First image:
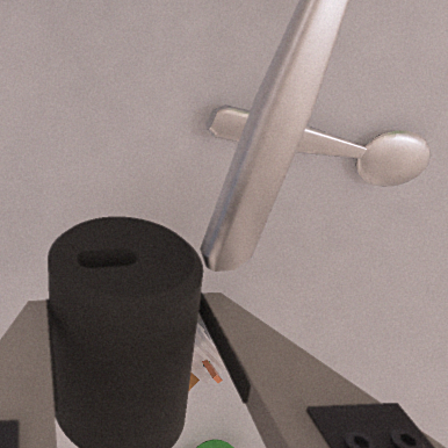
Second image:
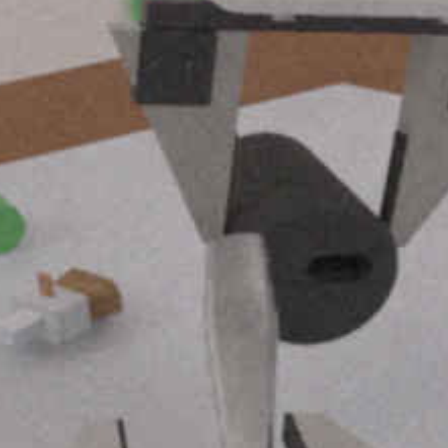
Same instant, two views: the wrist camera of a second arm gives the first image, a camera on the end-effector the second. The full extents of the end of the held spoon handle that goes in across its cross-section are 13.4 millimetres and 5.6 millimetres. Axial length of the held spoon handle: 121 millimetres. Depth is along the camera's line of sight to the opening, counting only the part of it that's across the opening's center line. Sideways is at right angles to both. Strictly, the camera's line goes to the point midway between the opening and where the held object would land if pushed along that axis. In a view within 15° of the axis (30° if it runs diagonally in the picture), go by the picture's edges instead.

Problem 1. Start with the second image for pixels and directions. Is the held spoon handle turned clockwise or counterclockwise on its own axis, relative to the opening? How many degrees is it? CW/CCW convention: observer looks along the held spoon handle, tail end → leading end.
14° counterclockwise

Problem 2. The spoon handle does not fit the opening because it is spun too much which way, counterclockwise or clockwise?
counterclockwise

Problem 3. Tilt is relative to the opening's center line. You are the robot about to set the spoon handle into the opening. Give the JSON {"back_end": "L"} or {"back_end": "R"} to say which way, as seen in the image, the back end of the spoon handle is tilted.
{"back_end": "L"}

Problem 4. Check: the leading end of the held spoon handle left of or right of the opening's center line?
Left

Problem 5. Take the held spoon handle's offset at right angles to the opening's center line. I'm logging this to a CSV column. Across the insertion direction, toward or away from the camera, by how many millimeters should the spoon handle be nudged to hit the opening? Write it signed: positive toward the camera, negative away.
-21

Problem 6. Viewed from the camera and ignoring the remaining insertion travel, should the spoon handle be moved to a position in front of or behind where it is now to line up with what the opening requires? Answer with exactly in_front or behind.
behind
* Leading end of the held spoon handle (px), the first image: (220, 266)
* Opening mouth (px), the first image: (106, 257)
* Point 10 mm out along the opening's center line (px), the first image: (107, 223)
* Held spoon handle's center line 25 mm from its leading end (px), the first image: (258, 170)
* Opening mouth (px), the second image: (339, 269)
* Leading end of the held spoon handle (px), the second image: (235, 241)
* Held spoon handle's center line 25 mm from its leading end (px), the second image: (238, 292)
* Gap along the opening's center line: 2 mm
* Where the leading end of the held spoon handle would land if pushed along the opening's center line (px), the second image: (233, 238)
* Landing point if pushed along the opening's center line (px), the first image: (219, 271)
